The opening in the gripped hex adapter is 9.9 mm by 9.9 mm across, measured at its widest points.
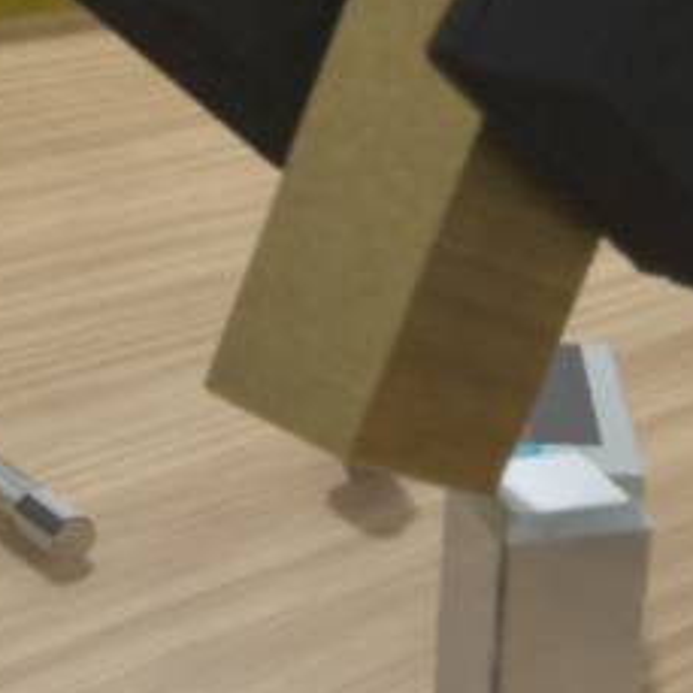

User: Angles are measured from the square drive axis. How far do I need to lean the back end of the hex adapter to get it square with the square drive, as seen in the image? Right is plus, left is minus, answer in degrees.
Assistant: -18.5°
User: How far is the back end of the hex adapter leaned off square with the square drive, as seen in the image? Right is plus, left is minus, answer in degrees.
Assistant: 18.5°
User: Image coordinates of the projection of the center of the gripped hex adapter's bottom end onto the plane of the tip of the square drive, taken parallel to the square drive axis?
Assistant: (347, 493)
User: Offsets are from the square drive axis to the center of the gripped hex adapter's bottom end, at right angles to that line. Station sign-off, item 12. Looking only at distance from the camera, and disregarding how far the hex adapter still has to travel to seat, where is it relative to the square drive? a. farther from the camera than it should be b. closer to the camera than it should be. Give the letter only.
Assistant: b
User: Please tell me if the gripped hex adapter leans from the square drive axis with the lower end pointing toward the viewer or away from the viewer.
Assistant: toward
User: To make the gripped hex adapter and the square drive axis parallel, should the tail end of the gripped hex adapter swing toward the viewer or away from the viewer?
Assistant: toward
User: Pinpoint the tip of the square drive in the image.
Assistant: (549, 481)
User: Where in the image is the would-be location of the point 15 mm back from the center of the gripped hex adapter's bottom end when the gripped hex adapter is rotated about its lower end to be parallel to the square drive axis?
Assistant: (358, 168)
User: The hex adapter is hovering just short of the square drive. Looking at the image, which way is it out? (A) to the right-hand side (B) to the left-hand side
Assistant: B
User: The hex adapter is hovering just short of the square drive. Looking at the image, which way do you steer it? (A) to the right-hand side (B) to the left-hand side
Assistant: A
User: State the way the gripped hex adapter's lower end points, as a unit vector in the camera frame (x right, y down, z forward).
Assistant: [-0.36, 0.91, 0.18]
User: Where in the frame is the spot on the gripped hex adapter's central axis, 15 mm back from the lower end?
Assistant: (449, 178)
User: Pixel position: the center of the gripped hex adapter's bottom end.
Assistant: (349, 431)
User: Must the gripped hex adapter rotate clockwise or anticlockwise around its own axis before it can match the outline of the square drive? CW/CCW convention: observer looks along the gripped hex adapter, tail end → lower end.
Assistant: clockwise
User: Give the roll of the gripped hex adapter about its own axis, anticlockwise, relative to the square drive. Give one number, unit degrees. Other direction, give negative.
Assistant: 7.8
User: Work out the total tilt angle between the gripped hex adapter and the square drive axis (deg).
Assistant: 23.0°
